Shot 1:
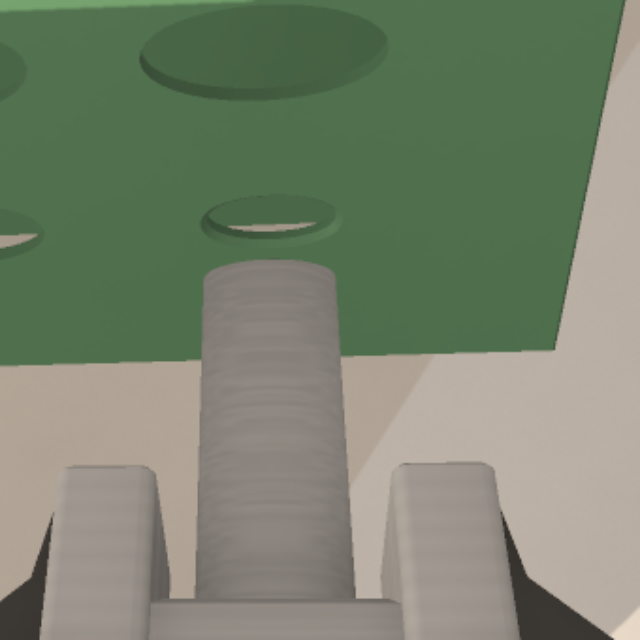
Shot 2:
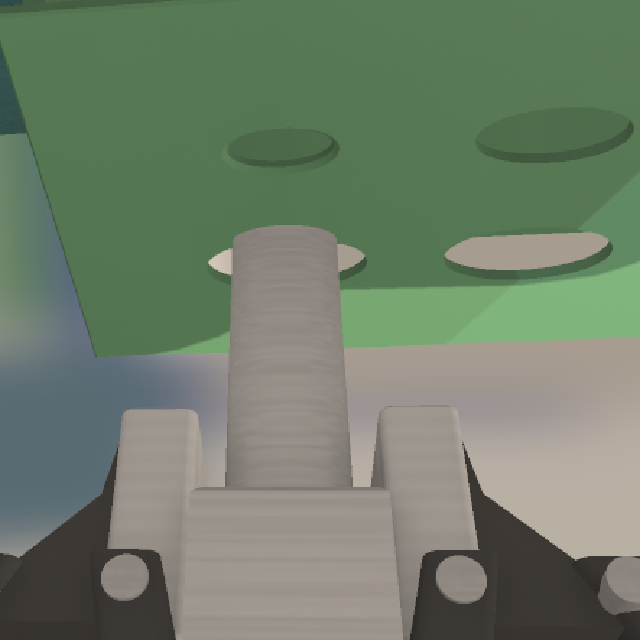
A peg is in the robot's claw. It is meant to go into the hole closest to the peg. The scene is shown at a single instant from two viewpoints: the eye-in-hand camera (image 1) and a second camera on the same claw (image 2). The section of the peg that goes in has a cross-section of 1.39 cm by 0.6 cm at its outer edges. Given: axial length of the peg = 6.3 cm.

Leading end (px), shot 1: [269, 276]
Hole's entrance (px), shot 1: [271, 222]
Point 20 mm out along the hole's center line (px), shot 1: [272, 354]
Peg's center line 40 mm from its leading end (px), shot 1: [275, 616]
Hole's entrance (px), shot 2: [280, 152]
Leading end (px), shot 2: [284, 239]
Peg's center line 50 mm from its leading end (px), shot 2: [290, 589]
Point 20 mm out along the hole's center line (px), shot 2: [282, 257]
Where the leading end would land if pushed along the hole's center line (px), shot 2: [282, 174]
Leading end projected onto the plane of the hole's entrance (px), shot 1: [268, 194]
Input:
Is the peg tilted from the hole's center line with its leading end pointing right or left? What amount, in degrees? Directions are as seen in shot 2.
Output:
0°
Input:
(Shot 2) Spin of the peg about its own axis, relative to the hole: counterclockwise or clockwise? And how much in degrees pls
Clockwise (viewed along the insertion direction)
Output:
Clockwise, 1°
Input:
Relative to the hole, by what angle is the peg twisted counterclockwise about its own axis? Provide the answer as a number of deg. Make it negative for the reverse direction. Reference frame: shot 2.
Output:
-1
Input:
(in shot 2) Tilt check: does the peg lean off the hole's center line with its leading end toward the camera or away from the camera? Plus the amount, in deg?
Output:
Away, 1°
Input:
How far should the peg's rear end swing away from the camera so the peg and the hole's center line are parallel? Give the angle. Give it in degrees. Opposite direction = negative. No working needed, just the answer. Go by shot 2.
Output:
1
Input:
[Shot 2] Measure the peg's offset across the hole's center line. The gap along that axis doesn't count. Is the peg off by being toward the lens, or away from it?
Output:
Away from the lens, 4.2 mm.
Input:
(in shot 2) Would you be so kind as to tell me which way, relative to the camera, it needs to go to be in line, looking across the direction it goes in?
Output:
Toward the camera
